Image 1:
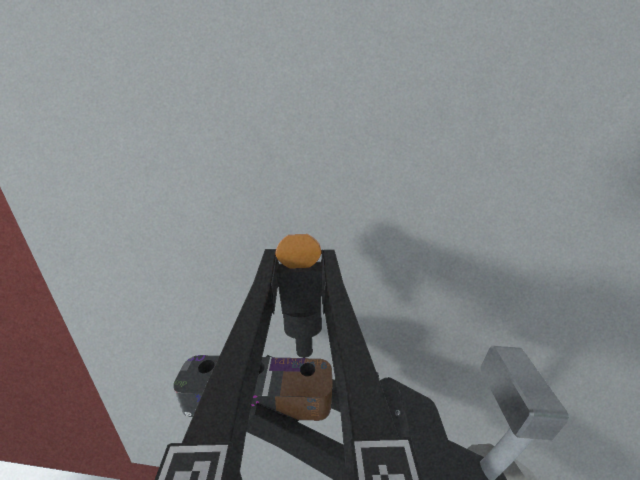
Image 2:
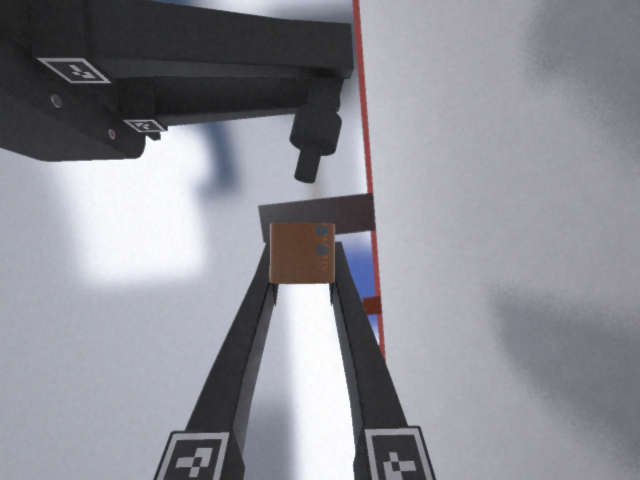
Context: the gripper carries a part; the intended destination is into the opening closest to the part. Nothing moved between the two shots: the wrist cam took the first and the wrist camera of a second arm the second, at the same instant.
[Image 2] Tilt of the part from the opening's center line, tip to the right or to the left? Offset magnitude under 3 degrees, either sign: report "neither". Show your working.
Tip at [304, 179]
50 mm back along its center line: [327, 84]
If it were straight, that would be at [304, 77]
The difference has a component of 22.5 px to the right
At about 2.03 px/mm, that's 22.5 / 2.03 = 11.1 mm
Its rear end leans asin(11.1 / 50) = 13° that way, so its tip points to the left
So: Left
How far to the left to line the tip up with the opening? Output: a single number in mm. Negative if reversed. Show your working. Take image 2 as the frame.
Tip at [304, 179], opening at [313, 225]
Gap along the axis ≈ 22.2 mm
Pushed straight in, it lands at [304, 226]
Its miss has a component of 9.6 px to the left
Scale that way ≈ 2.1 px/mm
Offset = 9.6 / 2.1 = 4.6 mm
So: -4.6
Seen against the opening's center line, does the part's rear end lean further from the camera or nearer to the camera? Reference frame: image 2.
Further
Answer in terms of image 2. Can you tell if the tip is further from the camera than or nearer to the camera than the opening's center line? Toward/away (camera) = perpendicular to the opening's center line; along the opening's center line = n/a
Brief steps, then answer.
Image 2: tip at [304, 179], opening at [313, 225]
Image 1: tip at [304, 352], opening at [307, 369]
Let g be the gap along the axis, d the offset away from image 2's camera, and s the offset to the right in image 2
s ≈ -4.6 mm
In image 2 it looks 22.0 mm out along the axis: 1.0 g - 0.07 d = 22.0
In image 1 it looks -1.8 mm across the axis (right is positive): -1.0 d + 0.06 s = -1.8
Solving: g = 22.1 mm, d = 1.5 mm
So: Further
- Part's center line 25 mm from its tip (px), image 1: [302, 317]
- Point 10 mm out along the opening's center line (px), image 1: [307, 359]
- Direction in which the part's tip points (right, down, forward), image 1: [0.04, 0.96, 0.26]
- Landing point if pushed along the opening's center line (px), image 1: [304, 375]
